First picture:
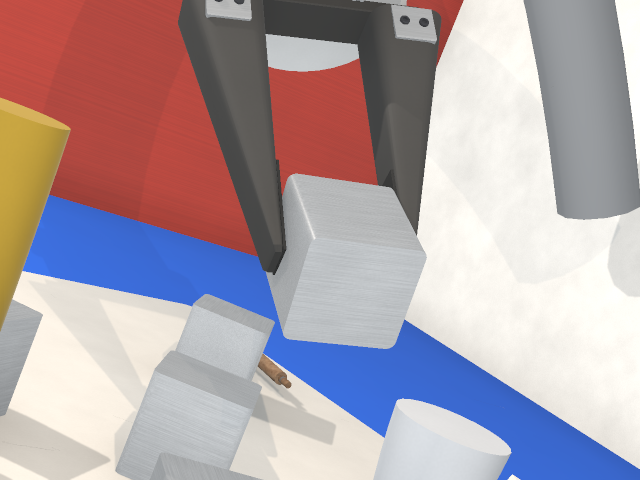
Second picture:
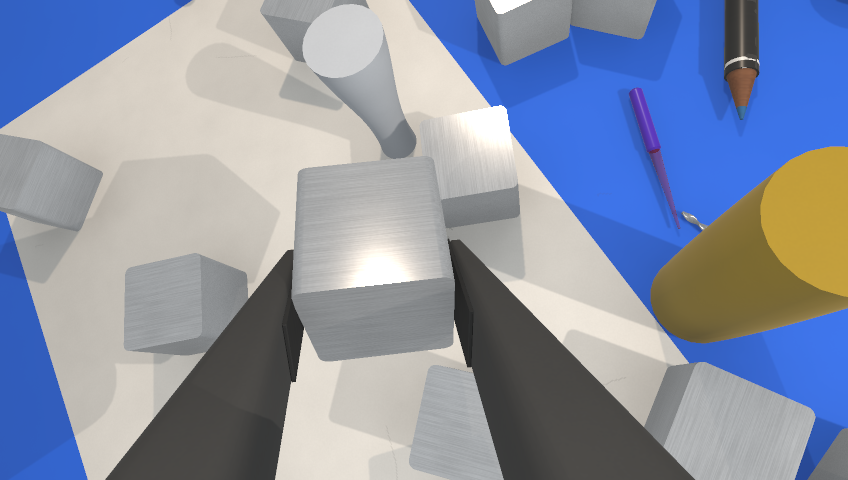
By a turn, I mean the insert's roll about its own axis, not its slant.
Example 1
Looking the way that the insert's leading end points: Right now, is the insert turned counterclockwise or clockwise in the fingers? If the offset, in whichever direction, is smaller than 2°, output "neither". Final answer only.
counterclockwise

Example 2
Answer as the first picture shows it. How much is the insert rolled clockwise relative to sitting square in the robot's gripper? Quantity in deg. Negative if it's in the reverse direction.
4

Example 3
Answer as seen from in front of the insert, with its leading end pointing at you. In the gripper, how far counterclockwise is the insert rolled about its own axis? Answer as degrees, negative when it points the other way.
-4
